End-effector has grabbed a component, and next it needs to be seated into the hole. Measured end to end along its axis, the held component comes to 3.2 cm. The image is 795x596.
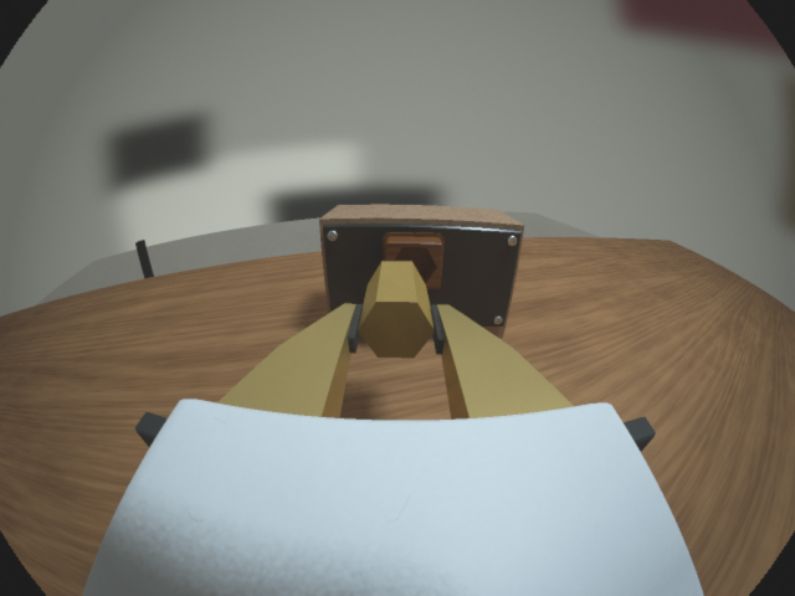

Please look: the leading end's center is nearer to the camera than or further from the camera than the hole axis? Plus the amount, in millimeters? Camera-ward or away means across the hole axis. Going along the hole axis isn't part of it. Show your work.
Leading end at [396, 284], hole at [413, 266]
Gap along the axis ≈ 31.1 mm
Pushed straight in, it lands at [398, 257]
Its miss has a component of 9.0 px nearer to the camera
Scale that way ≈ 1.93 px/mm
Offset = 9.0 / 1.93 = 4.7 mm
So: 4.7 mm nearer

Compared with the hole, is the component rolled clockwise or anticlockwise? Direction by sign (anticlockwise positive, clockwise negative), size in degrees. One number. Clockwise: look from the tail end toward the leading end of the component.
0
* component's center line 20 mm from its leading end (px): [396, 311]
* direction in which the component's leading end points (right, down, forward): [0.00, -0.46, 0.89]
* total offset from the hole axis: 8.8 mm
